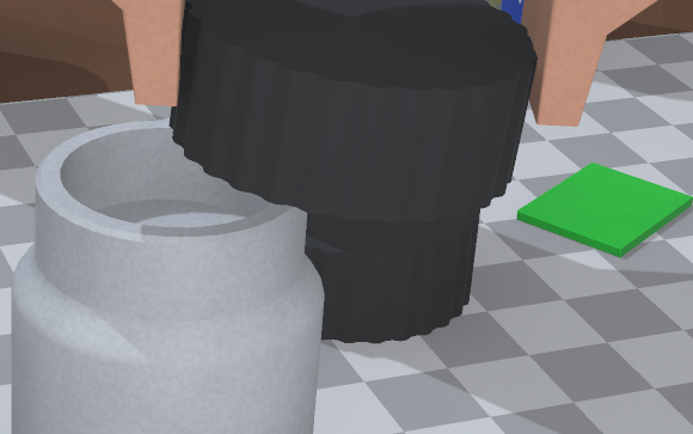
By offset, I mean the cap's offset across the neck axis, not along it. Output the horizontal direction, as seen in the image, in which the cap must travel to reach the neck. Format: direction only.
left
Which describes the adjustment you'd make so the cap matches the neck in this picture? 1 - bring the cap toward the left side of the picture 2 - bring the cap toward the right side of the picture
1
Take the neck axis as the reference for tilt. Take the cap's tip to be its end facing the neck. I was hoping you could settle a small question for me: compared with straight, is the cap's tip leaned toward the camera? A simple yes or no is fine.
Yes
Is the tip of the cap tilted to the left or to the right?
The tip is tilted to the left.
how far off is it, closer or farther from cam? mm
closer, 10.0 mm
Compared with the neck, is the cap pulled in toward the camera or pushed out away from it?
Pulled in
